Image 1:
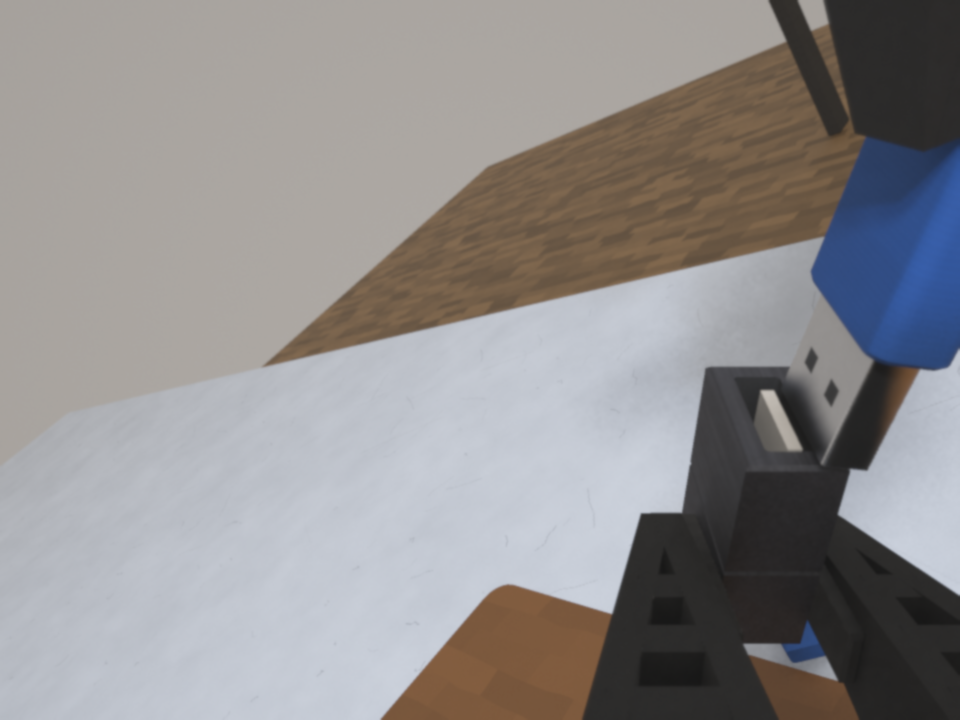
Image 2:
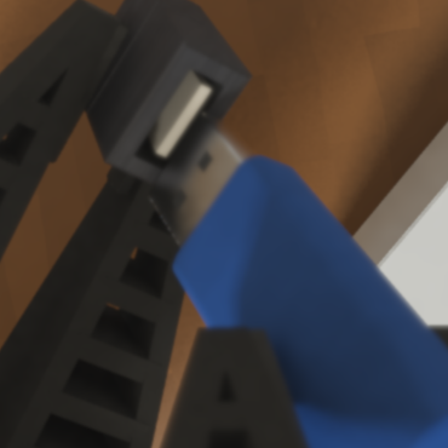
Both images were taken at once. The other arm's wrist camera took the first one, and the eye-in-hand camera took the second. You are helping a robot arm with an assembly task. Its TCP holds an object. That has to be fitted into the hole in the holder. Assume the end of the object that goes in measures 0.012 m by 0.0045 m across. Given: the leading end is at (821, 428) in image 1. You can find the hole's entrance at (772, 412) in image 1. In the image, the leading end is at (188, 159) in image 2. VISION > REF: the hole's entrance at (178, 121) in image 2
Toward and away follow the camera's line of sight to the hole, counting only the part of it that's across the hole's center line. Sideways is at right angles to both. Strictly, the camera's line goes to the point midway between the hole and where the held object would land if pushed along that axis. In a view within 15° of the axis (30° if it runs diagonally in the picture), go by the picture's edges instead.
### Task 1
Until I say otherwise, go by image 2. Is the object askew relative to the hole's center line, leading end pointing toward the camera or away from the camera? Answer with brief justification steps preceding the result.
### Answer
If it were straight, the object would be seen about 32° from end-on
It's seen about 40° from end-on
Its back end leans 40 - 32 = 8° away from the camera, so its leading end points toward the camera
=> toward
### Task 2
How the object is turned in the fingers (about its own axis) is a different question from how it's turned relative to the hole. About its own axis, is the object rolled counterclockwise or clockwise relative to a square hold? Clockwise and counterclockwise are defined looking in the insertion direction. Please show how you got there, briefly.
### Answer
Across its leading end, its midline runs from (161, 200) to (216, 117)
Square in the fingers, that would run from (184, 201) to (192, 114)
So it's rolled about 30° clockwise
=> clockwise
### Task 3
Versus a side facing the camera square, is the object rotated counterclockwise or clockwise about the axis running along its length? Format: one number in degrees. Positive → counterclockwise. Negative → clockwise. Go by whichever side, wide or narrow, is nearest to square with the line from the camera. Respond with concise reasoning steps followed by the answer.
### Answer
Across its leading end, its midline runs from (161, 200) to (216, 117)
Square to the camera, that would run from (145, 189) to (231, 129)
So it's rolled about 27° counterclockwise
=> 27
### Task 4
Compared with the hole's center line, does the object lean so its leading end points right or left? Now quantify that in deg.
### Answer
5 deg left
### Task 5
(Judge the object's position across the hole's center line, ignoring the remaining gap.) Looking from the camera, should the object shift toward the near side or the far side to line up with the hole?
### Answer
Near side
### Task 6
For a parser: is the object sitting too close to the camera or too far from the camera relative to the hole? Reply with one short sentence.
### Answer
It is too far from the camera.
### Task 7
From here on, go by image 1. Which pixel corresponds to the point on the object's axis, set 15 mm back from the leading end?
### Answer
(886, 289)
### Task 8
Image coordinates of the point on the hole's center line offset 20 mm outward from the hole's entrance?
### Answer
(814, 221)
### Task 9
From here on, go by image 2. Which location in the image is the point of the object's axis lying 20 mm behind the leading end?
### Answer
(264, 264)
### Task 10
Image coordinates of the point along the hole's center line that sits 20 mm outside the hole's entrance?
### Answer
(228, 211)
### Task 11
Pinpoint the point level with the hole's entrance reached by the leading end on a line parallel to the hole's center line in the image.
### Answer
(187, 157)
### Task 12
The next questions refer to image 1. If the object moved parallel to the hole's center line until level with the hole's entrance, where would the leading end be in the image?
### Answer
(820, 433)
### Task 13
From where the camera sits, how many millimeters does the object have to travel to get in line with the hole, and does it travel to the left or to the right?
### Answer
4.6 mm, to the left
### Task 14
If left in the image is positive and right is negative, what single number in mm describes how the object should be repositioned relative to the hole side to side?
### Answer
+4.6 mm
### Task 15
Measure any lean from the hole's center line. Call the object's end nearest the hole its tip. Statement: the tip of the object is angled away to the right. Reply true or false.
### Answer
false
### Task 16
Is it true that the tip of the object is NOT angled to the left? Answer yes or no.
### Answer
no
